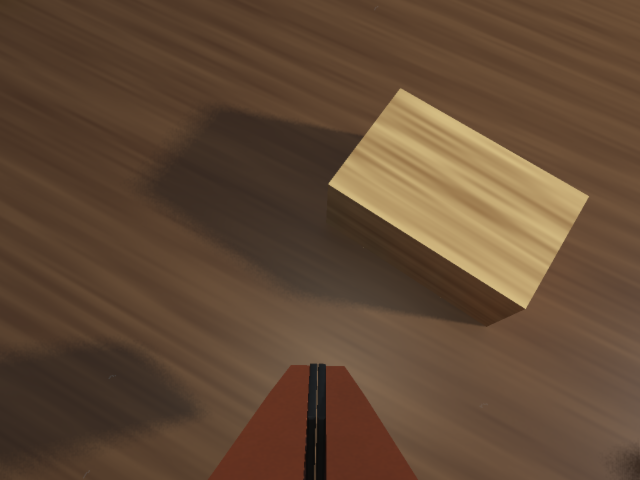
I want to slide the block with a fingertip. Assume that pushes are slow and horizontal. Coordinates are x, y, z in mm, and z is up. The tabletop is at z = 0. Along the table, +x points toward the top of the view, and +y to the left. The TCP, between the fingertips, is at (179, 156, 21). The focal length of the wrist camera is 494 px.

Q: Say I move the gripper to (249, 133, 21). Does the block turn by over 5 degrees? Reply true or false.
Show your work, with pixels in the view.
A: The push goes from (316, 398) to (402, 125).
In the view, it goes mostly up.
The center of mass is at (444, 210). Projected to the push's height, it's at (451, 199).
The push's line passes left of the center of mass.
Pushing up, left of the center of mass, turns it clockwise.
Answer: true

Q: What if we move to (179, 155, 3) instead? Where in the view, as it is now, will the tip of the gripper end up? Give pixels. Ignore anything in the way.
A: (320, 398)

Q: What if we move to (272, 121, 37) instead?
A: (455, 13)
